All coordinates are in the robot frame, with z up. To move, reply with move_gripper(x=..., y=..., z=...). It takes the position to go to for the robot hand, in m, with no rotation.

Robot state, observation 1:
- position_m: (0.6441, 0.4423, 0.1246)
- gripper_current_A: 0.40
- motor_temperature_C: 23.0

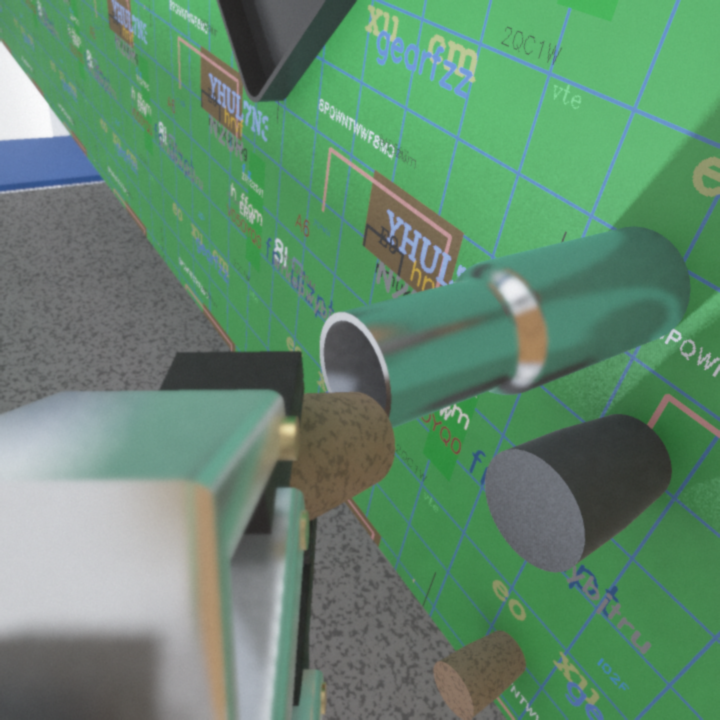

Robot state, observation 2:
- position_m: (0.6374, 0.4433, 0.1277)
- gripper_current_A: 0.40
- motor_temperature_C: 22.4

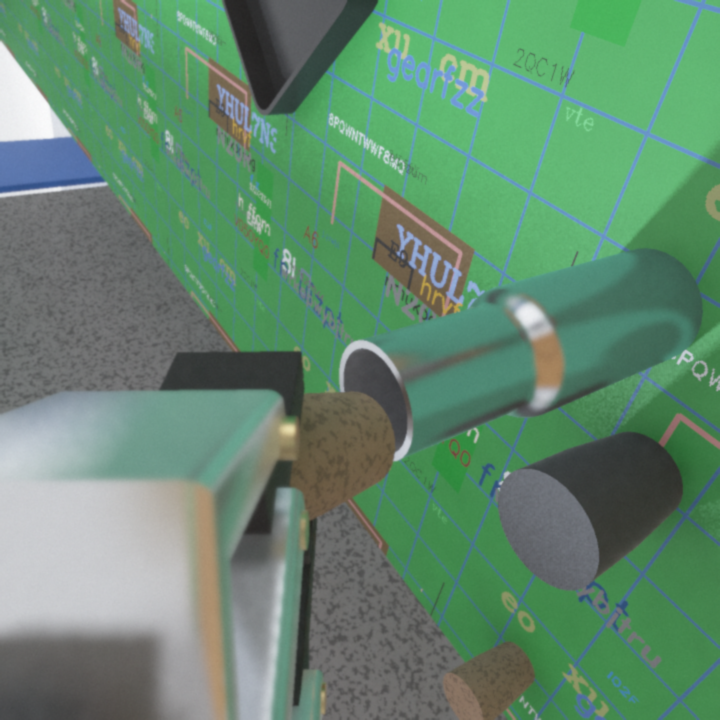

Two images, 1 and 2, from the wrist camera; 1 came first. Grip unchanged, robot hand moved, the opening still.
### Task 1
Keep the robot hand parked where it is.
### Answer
move_gripper(x=0.6374, y=0.4433, z=0.1277)
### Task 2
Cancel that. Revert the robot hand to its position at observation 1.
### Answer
move_gripper(x=0.6441, y=0.4423, z=0.1246)
